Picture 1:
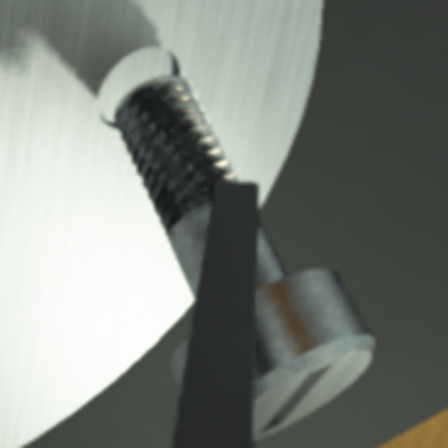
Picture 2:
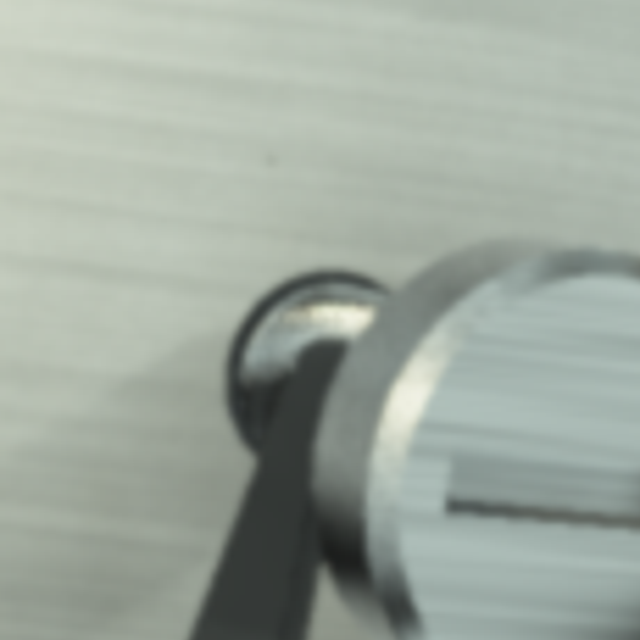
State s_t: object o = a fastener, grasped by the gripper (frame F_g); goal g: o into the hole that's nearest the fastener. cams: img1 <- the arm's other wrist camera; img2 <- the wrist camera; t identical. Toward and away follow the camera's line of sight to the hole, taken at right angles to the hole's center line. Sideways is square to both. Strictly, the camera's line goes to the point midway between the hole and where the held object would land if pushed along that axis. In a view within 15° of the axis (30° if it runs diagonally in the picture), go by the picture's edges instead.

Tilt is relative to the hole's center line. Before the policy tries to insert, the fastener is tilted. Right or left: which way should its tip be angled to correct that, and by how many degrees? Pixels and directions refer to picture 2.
Right, 19 degrees
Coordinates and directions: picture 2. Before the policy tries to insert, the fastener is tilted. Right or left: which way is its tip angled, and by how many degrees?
Left, 19 degrees
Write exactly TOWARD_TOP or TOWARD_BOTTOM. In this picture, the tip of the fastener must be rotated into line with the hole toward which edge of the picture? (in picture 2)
TOWARD_BOTTOM
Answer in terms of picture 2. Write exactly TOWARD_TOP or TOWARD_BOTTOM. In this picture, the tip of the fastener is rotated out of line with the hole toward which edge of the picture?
TOWARD_TOP
